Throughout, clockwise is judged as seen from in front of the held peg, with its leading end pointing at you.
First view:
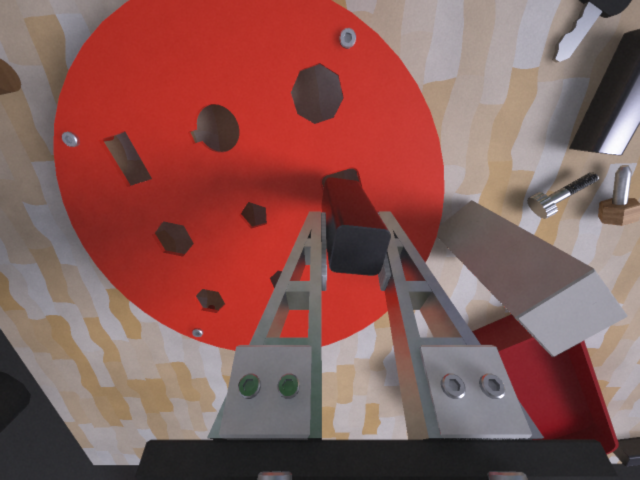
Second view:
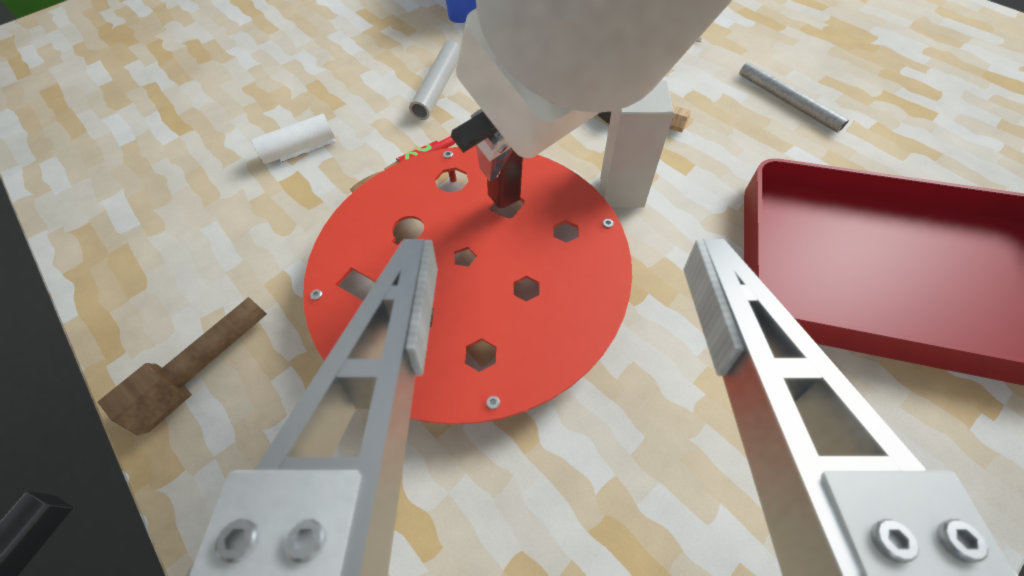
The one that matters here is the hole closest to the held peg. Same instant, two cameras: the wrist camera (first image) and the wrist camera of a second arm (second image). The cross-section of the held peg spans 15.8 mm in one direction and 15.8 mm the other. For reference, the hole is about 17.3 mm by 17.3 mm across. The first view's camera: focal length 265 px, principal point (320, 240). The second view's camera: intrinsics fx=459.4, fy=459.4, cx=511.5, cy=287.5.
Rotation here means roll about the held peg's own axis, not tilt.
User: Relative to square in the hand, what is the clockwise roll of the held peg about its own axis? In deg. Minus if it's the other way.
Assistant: -8.0
